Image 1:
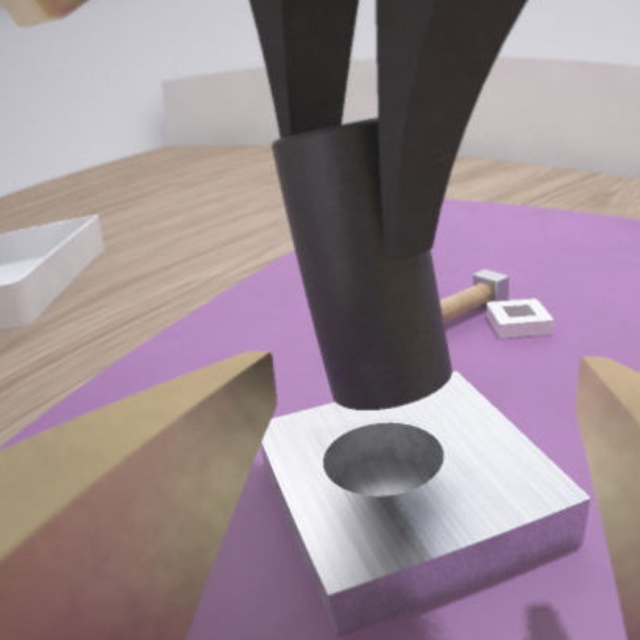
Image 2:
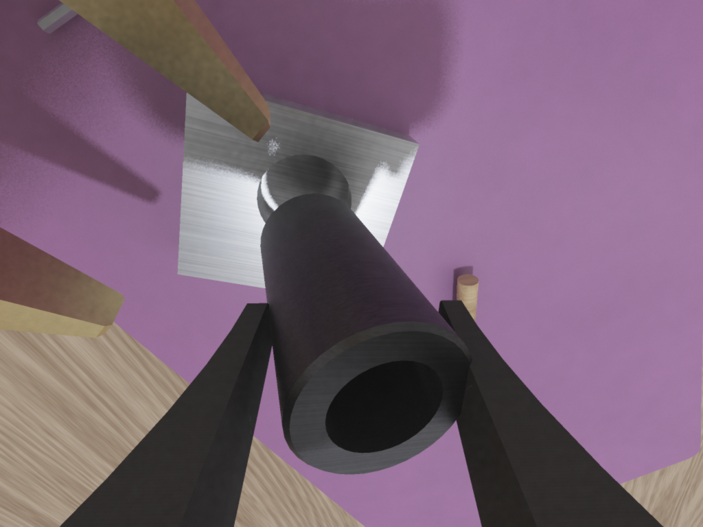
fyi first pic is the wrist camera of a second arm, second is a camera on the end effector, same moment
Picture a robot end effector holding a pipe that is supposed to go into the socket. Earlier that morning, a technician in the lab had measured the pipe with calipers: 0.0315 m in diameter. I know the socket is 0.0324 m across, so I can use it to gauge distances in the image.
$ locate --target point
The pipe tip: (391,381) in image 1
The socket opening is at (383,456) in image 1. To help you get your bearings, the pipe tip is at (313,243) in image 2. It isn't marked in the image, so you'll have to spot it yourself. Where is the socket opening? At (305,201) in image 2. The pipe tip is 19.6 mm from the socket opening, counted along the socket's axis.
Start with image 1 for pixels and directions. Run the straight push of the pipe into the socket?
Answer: No. Swing the pipe's rear end 8° right and 6° closer to the camera, pivoting on its tip. Move the pipe 3.8 mm left and 5.4 mm closer to the camera. Then guide it straight in.
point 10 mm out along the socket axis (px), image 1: (380,425)
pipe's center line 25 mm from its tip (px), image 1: (371,288)
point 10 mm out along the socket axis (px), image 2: (304,213)
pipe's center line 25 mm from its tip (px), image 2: (330,283)
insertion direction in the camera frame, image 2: [-0.12, -0.50, 0.86]
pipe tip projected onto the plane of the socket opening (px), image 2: (312,218)
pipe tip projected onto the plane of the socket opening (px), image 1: (396,443)
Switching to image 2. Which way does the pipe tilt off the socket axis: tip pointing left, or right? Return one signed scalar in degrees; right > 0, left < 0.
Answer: -10
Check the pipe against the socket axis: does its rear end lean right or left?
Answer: right
